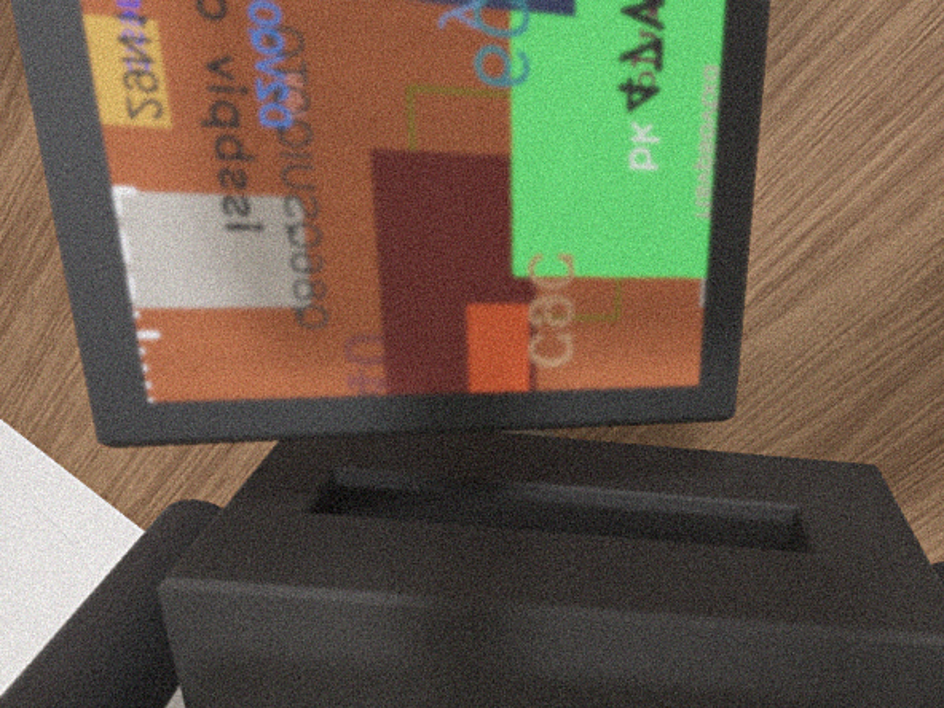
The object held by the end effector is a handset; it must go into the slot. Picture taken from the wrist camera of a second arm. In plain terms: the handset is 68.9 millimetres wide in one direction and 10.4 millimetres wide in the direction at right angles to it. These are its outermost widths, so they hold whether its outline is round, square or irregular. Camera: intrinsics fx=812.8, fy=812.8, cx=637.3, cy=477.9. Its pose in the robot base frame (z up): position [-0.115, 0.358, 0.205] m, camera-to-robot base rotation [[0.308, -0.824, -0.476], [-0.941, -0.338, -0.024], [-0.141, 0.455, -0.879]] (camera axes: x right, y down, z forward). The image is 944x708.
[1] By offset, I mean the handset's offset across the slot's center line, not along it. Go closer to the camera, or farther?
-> Farther.

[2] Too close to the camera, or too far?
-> Too close.

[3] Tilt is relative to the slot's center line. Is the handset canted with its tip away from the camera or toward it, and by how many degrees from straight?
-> Tip toward the camera, 10°

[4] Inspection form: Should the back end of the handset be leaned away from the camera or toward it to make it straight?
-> The back end should be leaned 10° toward the camera.

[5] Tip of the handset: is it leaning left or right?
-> Right.

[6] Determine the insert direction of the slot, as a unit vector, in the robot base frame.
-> [-0.98, -0.21, -0.02]

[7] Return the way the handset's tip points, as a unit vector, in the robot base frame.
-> [-0.95, -0.29, 0.13]

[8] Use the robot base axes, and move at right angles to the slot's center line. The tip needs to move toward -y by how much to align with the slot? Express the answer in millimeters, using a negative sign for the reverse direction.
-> +12

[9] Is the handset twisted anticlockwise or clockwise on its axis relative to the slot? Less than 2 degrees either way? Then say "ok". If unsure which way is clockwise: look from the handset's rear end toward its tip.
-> anticlockwise

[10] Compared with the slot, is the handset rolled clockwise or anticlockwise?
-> anticlockwise
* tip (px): [447, 423]
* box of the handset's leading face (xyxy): [113, 403, 724, 448]
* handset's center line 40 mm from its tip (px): [431, 42]
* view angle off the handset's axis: 74 degrees
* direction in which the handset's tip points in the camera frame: [-0.04, 0.94, 0.34]
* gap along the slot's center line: 19 mm
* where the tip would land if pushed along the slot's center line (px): [449, 557]
